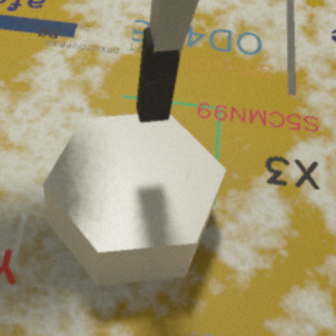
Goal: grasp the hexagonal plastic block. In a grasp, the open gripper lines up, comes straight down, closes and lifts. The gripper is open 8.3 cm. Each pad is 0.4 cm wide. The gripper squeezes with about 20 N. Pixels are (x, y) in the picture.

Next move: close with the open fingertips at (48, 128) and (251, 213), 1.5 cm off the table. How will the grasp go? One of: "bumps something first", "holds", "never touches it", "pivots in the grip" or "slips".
holds
